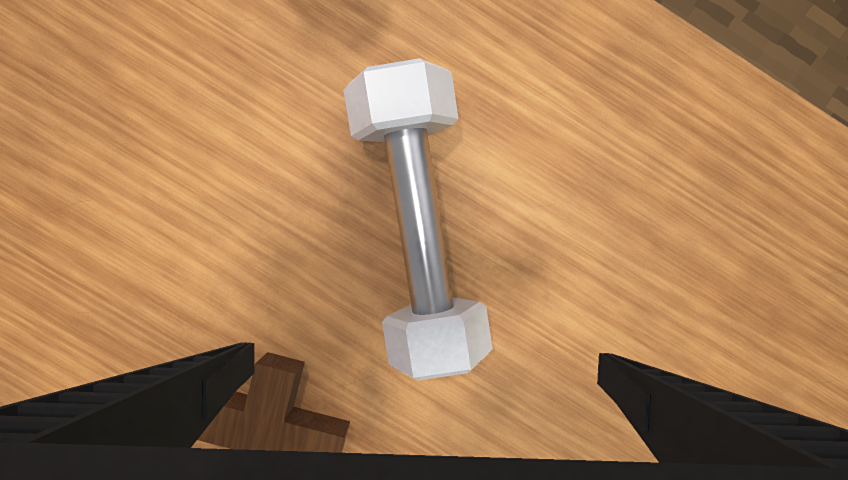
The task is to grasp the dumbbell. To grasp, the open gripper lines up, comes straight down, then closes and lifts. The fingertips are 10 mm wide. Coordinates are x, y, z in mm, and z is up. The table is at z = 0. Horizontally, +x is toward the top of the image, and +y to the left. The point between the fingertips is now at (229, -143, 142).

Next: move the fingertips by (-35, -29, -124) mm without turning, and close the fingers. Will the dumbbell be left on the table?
Yes.
